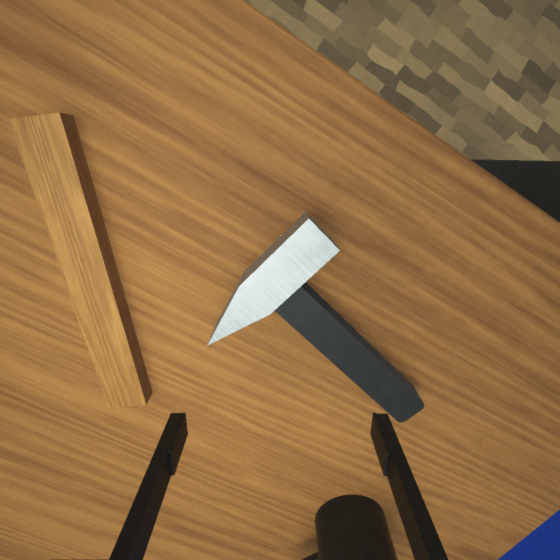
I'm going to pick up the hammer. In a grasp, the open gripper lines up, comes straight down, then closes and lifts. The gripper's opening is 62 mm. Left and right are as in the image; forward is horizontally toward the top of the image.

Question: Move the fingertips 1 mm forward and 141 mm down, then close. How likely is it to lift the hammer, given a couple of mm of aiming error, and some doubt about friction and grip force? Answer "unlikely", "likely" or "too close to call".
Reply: too close to call
